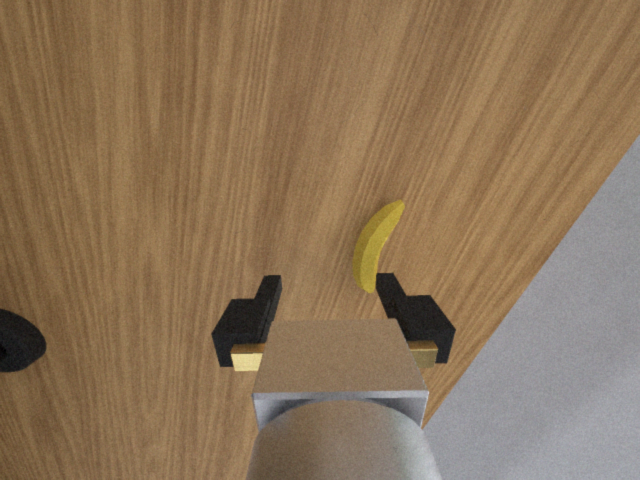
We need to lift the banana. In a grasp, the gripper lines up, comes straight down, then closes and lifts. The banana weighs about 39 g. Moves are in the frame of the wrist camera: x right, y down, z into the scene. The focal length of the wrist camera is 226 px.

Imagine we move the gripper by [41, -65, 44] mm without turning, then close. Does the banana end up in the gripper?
No.

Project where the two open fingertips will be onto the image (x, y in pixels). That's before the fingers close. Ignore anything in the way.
[331, 205] and [406, 204]

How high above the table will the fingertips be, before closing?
11 mm
